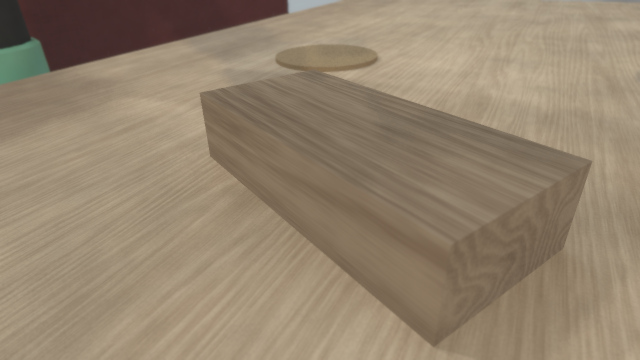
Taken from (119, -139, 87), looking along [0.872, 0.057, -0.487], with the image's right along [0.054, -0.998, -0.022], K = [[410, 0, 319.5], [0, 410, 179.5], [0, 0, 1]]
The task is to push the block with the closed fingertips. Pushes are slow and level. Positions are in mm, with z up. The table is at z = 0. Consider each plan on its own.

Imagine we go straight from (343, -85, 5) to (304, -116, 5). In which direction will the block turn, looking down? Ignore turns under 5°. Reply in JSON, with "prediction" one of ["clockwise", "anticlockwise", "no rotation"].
{"prediction": "no rotation"}

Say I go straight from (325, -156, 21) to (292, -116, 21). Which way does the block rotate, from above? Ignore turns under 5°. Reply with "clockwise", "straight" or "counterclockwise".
counterclockwise

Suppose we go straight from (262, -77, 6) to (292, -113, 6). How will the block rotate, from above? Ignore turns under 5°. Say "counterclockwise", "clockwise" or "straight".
clockwise

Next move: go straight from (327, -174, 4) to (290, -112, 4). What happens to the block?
It slides, and turns counterclockwise by about 40° (seen from above).

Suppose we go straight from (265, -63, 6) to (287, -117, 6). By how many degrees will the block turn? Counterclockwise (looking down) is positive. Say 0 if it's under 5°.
-19

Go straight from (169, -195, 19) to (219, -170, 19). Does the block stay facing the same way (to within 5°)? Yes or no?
Yes

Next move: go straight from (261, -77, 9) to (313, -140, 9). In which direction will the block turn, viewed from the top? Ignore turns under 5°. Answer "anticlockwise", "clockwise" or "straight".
clockwise
